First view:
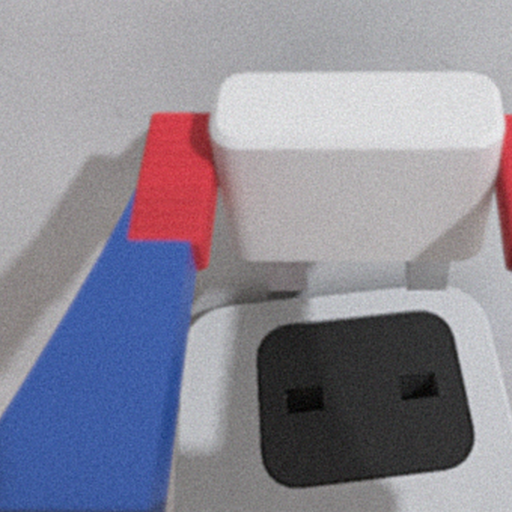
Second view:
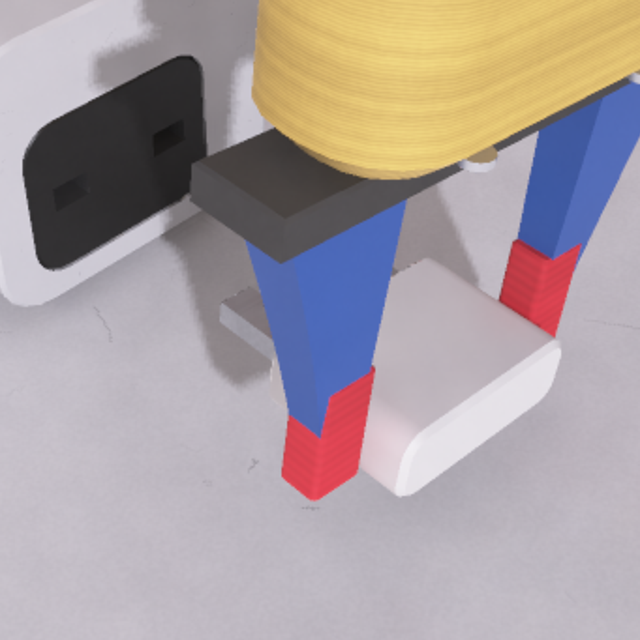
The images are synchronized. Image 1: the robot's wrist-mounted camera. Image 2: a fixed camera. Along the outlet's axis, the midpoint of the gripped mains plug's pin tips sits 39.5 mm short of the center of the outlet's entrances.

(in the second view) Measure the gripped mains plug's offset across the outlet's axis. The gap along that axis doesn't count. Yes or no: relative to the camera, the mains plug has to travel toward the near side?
Yes

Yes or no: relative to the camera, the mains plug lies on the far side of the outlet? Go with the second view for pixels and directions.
Yes

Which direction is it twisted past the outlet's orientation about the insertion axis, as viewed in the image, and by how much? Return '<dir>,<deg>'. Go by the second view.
clockwise,7

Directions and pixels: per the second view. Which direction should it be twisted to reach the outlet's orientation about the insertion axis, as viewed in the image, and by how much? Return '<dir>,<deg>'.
counterclockwise,7
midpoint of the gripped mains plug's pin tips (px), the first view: (357, 281)
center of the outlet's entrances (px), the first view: (362, 392)
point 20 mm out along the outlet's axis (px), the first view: (363, 343)
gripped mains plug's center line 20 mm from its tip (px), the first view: (356, 208)
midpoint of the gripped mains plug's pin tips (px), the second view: (282, 275)
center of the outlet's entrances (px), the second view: (121, 164)
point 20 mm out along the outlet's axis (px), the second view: (197, 217)
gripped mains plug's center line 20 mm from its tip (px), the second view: (372, 339)
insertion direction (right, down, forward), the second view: [-0.70, -0.51, 0.49]
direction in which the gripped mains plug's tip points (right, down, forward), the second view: [-0.71, -0.52, 0.49]
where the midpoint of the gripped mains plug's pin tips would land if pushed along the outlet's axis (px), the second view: (126, 165)
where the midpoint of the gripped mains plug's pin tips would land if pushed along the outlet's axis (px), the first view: (356, 388)
